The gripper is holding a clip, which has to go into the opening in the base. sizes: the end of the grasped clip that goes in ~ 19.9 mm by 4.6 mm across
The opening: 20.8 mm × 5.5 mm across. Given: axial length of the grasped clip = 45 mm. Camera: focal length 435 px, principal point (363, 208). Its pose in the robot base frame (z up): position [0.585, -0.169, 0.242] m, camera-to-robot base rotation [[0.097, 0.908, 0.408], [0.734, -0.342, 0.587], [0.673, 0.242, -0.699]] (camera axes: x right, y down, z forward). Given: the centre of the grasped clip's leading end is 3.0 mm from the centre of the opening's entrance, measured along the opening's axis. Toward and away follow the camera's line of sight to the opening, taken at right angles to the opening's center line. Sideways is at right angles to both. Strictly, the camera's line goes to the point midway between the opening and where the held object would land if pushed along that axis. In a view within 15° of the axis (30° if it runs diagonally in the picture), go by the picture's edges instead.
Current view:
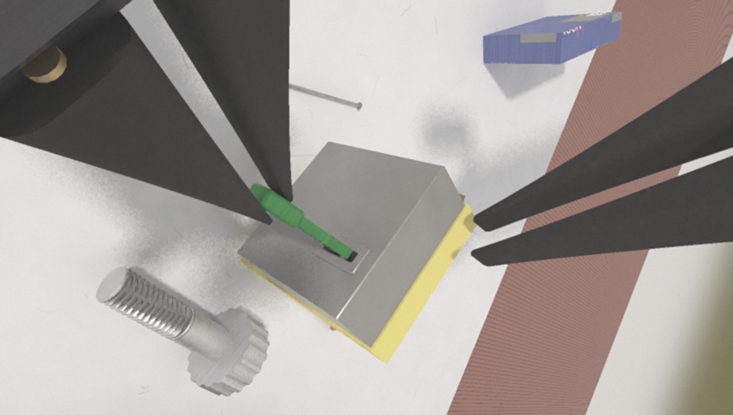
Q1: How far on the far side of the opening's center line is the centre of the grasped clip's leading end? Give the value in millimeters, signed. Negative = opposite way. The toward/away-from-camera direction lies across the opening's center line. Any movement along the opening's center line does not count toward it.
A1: -2.9
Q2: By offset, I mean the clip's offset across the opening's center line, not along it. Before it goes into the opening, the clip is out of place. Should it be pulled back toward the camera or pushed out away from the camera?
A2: Pushed out
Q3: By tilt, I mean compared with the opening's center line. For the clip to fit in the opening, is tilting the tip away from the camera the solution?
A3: Yes
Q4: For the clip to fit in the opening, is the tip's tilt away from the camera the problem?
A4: No
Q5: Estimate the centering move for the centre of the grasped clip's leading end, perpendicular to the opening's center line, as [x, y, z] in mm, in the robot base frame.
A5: [0.0, 0.0, -3.0]
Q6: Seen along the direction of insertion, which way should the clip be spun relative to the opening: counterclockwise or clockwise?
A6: It should be spun counterclockwise.
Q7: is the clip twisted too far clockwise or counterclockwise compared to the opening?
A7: clockwise
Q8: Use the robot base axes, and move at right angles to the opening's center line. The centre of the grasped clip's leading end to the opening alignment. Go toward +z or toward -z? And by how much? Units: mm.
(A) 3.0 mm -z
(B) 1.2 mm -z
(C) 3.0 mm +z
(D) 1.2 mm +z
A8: A
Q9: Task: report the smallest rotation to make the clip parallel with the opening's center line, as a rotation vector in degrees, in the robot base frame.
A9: [-8, 12, -8]
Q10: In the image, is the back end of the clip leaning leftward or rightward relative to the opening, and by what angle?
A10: Leftward, 11°
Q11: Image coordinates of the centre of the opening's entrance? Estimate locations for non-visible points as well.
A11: (339, 250)
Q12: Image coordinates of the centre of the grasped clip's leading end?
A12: (340, 249)
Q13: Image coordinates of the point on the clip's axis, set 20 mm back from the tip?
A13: (306, 226)
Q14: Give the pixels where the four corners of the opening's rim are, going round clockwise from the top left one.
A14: (329, 239), (358, 253), (351, 263), (322, 248)
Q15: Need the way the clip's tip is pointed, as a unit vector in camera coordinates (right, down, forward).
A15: [0.69, 0.53, 0.49]
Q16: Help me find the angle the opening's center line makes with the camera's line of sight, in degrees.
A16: 47
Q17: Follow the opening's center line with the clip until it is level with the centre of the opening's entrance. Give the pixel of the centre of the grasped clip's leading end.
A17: (344, 252)
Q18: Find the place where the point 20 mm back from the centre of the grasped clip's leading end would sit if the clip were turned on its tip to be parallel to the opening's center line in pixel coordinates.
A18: (316, 223)
